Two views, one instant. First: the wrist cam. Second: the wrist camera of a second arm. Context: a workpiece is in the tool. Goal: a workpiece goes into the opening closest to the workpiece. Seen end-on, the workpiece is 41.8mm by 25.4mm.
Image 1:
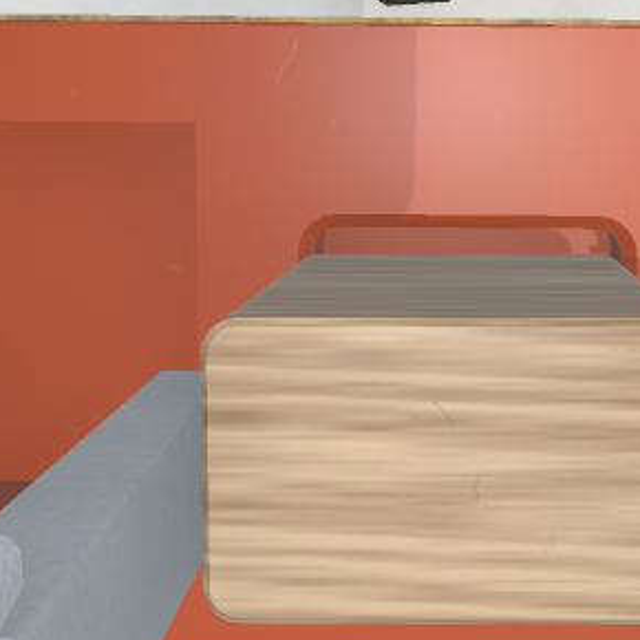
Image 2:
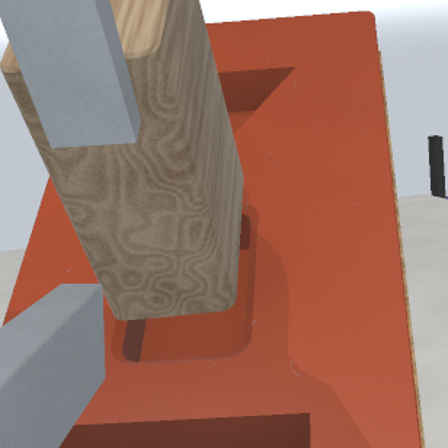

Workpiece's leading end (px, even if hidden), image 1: [458, 351]
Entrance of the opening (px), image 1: [466, 324]
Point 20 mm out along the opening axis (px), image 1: [467, 353]
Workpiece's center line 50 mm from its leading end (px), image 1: [457, 439]
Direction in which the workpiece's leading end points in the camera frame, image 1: [0.00, -0.07, 1.00]
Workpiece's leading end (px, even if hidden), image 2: [183, 241]
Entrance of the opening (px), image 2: [189, 276]
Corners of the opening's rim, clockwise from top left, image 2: [144, 213], [250, 206], [241, 350], [117, 357]
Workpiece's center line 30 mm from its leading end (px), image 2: [147, 136]
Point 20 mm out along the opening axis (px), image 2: [171, 214]
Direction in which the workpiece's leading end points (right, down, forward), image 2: [0.13, 0.72, 0.68]
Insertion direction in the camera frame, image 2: [0.09, 0.72, 0.68]
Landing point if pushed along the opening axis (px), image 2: [193, 279]
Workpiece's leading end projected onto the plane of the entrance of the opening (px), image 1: [458, 332]
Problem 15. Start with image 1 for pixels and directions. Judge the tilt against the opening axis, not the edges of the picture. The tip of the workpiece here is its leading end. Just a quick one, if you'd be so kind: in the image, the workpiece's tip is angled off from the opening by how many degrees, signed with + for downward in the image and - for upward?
+2°
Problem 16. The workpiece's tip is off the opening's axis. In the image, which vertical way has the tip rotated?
Down
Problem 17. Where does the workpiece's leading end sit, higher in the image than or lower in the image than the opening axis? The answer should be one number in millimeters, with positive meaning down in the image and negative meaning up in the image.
1.2
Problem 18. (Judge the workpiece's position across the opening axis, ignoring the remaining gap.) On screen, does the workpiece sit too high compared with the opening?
No
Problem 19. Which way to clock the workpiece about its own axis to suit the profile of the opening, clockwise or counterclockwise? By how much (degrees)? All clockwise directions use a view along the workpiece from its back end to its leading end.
Clockwise, 1°
